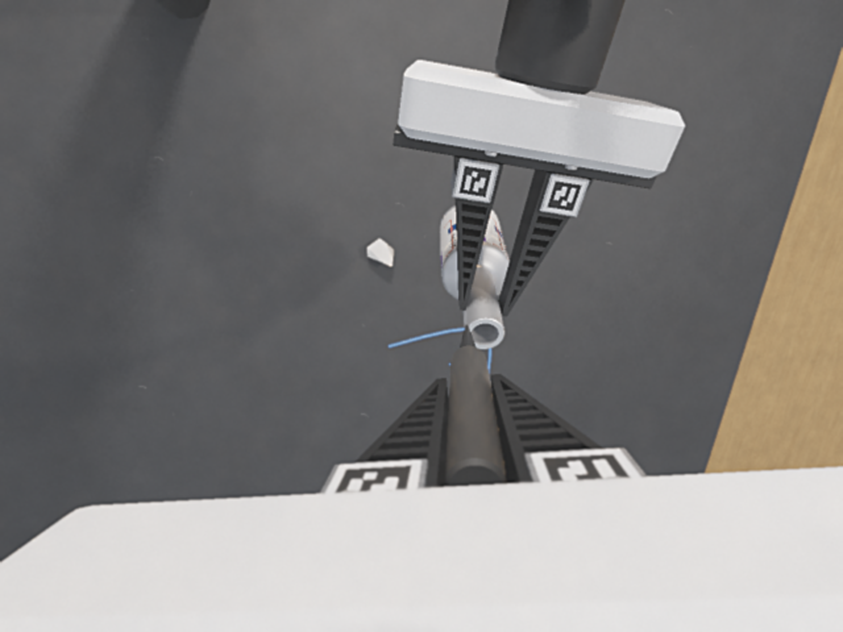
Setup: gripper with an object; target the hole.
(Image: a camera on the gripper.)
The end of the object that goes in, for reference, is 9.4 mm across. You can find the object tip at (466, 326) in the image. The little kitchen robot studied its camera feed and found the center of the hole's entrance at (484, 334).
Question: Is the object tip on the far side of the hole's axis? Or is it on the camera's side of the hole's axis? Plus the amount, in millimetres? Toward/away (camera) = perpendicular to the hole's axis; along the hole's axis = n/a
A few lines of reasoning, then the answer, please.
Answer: Tip at (466, 326), hole at (484, 334)
Gap along the axis ≈ 3.1 mm
Pushed straight in, it lands at (466, 322)
Its miss has a component of 13.8 px towards the camera
Scale that way ≈ 1.58 px/mm
Offset = 13.8 / 1.58 = 8.7 mm
=> Camera's side, 8.7 mm

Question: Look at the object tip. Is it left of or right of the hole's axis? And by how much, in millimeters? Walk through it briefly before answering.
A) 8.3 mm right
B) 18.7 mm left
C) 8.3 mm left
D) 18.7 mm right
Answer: Tip at (466, 326), hole at (484, 334)
Gap along the axis ≈ 3.1 mm
Pushed straight in, it lands at (466, 322)
Its miss has a component of 16.7 px left
Scale that way ≈ 2.02 px/mm
Offset = 16.7 / 2.02 = 8.3 mm
=> C

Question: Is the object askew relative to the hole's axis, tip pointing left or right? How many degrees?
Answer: 0°

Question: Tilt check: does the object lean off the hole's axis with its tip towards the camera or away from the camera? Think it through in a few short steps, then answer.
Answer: If it were straight, the object would be seen about 38° from end-on
It's seen about 16° from end-on
Its back end leans 38 - 16 = 22° towards the camera, so its tip points away from the camera
=> Away
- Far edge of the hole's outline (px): (485, 345)
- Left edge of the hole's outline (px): (470, 336)
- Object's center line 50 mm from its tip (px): (468, 362)
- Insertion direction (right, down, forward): [0.02, -0.59, 0.81]
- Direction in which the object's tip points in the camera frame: [0.08, -0.25, 0.96]
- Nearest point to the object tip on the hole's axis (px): (485, 338)
